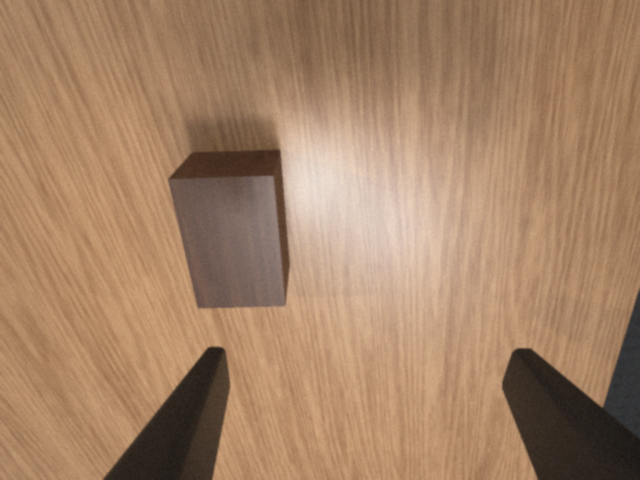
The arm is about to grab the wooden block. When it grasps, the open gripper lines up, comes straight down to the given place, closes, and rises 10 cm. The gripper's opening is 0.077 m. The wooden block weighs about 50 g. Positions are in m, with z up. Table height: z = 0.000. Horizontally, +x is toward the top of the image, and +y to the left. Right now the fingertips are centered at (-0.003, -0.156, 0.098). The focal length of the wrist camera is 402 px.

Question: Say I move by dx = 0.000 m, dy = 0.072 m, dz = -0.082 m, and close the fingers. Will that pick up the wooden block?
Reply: No

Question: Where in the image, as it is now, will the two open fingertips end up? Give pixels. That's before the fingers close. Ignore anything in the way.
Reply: (104, 228) and (275, 229)

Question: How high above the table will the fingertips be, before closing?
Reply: 0.016 m

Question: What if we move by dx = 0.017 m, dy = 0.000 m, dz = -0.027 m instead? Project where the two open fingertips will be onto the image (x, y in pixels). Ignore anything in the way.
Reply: (238, 263) and (483, 264)

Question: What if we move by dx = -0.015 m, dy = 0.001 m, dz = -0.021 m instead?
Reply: (240, 350) and (466, 351)

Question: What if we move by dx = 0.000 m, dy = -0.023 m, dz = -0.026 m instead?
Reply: (312, 307) and (543, 308)
